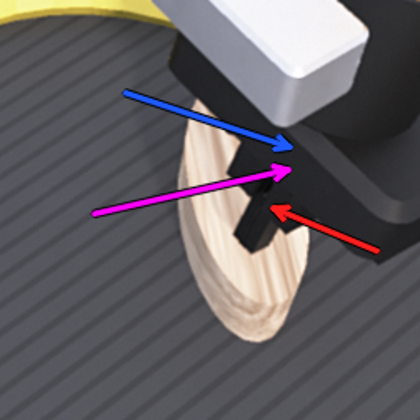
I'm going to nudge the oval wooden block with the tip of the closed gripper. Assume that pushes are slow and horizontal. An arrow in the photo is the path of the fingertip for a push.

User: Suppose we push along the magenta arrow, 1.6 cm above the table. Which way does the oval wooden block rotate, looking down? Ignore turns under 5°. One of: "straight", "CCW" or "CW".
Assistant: CW
